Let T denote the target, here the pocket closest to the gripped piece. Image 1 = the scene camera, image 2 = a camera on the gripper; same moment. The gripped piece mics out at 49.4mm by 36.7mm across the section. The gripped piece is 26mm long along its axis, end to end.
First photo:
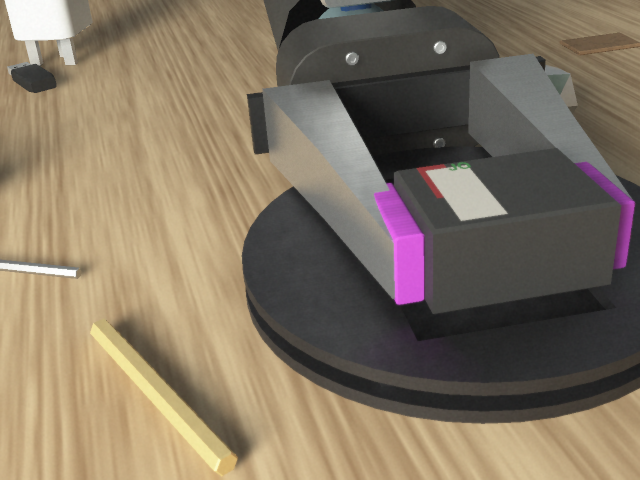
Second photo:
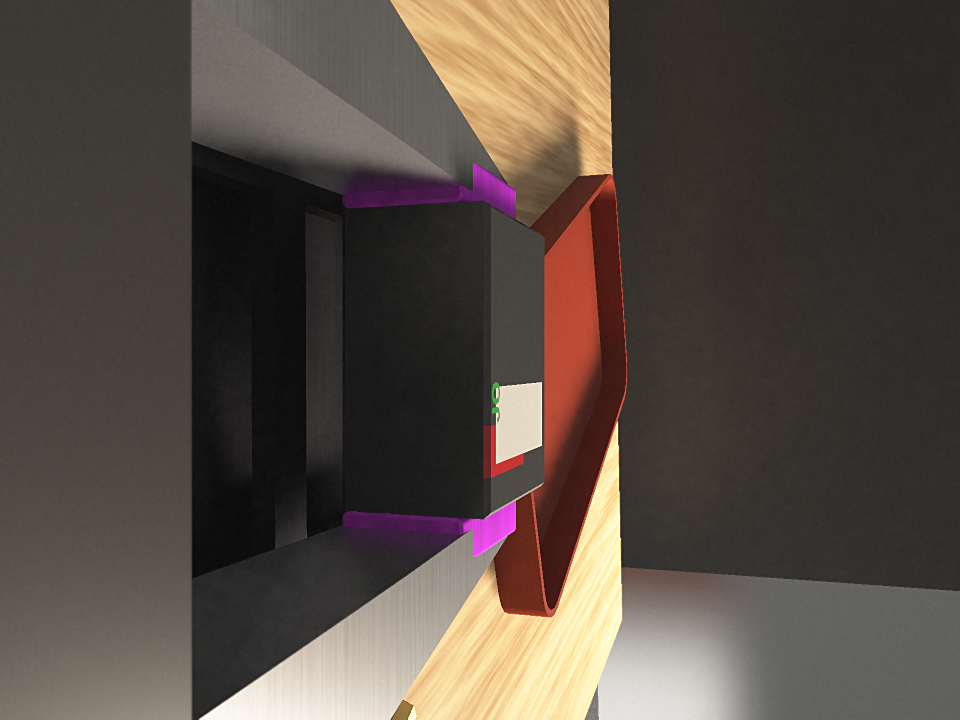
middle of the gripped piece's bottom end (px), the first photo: [497, 266]
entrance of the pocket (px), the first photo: [489, 281]
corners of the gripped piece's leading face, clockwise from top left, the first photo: [399, 248], [550, 224], [605, 285], [435, 314]
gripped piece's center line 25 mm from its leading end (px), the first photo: [501, 187]
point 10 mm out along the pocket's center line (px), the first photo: [491, 251]
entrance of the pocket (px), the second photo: [363, 371]
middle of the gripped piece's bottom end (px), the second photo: [386, 360]
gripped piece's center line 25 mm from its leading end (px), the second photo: [517, 360]
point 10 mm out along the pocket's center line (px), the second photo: [413, 371]
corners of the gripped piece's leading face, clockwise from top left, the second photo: [342, 215], [421, 243], [421, 476], [342, 504]
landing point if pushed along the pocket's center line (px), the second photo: [363, 360]
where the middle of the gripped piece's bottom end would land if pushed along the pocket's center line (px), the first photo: [496, 280]
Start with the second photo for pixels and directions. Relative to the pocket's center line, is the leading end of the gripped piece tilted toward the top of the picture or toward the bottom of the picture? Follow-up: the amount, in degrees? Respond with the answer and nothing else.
0°
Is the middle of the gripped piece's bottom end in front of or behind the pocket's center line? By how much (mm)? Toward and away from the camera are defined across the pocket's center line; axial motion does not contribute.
in front, 0.2 mm
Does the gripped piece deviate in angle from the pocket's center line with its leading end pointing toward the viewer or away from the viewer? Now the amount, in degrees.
0°
